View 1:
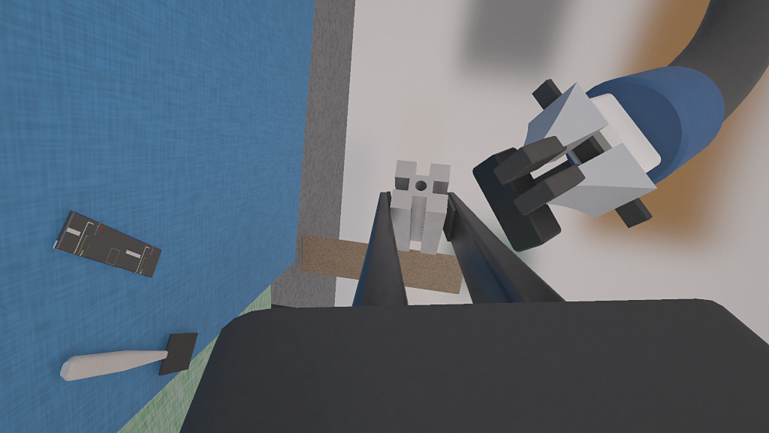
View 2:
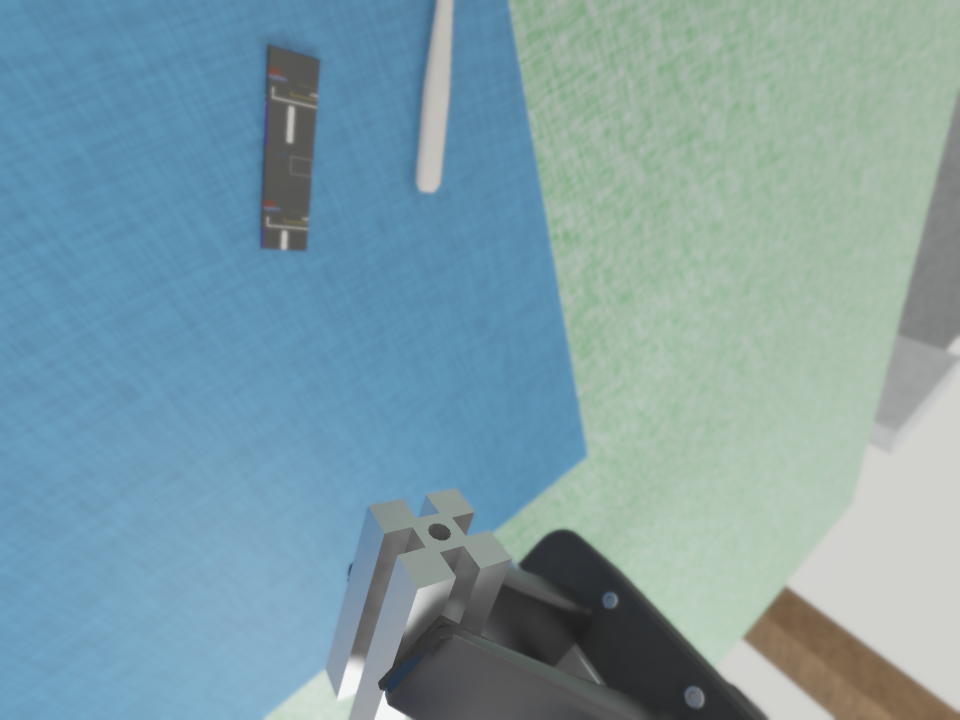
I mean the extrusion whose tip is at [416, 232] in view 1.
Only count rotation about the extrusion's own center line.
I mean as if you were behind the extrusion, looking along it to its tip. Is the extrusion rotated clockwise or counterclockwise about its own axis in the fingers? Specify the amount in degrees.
Clockwise, 10°
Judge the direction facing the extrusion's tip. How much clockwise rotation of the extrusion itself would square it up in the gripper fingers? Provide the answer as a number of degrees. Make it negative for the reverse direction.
10
